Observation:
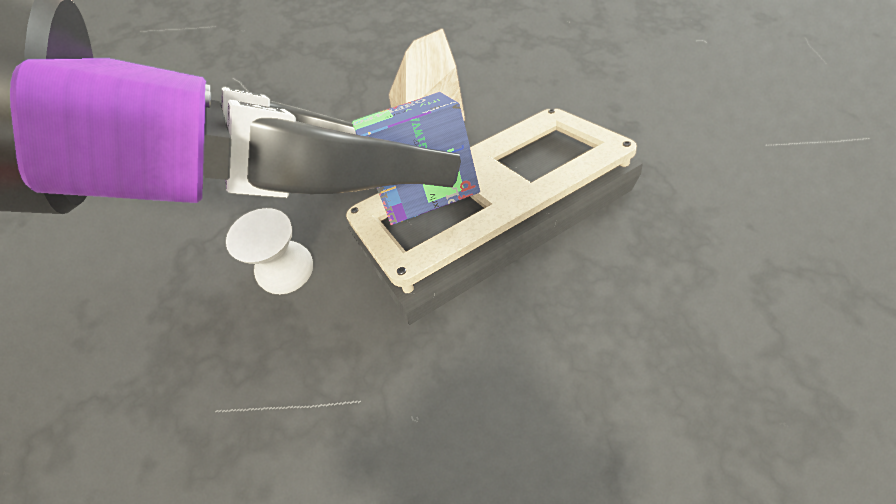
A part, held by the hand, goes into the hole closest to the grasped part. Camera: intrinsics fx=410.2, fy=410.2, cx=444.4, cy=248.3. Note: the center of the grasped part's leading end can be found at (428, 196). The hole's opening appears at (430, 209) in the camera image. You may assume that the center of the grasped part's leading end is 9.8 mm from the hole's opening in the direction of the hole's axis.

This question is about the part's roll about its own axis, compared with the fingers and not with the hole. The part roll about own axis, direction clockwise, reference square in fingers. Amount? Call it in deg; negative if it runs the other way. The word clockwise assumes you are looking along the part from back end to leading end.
13
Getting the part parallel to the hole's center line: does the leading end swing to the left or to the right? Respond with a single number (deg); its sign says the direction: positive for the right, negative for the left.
-2
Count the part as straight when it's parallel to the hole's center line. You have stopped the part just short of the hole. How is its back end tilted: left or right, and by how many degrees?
Left, 2°
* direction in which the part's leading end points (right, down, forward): [0.26, 0.81, 0.53]
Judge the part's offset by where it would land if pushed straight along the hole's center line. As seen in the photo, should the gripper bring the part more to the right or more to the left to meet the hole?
It should bring it more to the left.
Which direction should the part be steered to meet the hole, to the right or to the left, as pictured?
It should be steered to the left.
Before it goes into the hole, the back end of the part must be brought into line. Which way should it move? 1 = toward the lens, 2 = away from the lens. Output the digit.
1
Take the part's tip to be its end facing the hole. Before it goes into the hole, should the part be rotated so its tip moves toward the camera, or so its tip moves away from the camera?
It should be rotated so its tip moves away from the camera.
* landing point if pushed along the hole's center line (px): (433, 212)
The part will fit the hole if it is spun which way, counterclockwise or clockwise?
counterclockwise
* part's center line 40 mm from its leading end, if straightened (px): (408, 120)
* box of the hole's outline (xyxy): [376, 176, 487, 249]
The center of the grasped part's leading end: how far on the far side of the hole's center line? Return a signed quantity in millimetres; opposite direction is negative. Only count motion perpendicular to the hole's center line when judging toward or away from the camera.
-3.0
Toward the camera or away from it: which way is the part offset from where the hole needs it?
Toward
